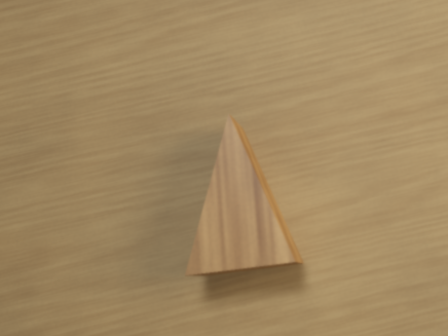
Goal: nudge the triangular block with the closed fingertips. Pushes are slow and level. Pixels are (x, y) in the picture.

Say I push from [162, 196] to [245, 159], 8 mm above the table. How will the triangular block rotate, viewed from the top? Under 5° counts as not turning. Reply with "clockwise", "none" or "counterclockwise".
clockwise
